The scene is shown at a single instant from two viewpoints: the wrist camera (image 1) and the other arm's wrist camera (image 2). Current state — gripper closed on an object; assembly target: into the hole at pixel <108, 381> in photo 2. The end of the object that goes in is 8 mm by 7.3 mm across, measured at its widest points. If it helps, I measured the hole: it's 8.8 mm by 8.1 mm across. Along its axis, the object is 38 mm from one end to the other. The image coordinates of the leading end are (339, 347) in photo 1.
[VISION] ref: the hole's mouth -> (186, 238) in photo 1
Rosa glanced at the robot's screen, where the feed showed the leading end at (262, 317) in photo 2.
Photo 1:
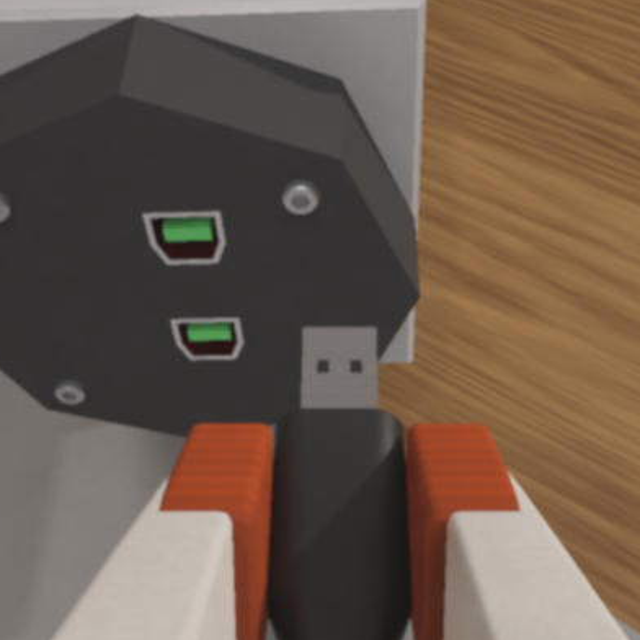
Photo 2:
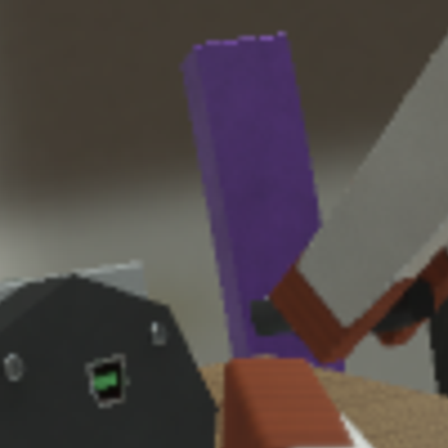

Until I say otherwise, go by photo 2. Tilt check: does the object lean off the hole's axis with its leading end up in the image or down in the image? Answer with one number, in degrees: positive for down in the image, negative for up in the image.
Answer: 0
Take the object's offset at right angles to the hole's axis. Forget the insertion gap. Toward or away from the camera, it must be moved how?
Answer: Toward the camera
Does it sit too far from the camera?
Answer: Yes.
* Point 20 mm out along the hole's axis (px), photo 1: (172, 351)
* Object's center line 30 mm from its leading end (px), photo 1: (339, 590)
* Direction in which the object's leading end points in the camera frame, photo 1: [0.00, -0.80, 0.60]
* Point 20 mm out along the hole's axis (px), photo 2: (176, 377)
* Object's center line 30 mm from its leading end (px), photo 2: (384, 303)
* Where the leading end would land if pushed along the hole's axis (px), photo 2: (171, 327)
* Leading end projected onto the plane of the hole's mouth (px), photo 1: (339, 188)
